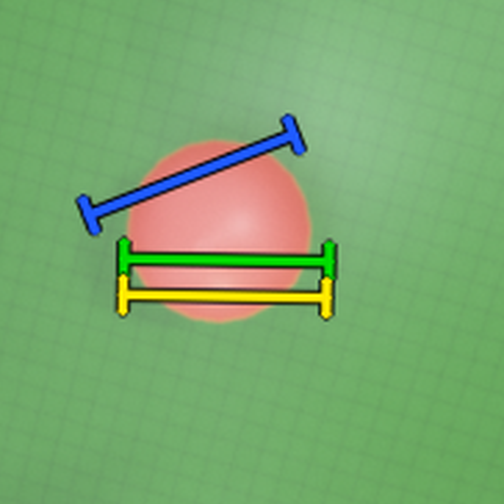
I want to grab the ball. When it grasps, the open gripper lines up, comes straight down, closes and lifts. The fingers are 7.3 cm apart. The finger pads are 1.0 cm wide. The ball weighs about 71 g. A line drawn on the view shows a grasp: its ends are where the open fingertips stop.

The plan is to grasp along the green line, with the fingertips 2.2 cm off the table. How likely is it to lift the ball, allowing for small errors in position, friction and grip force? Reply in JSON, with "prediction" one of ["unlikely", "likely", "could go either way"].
{"prediction": "likely"}
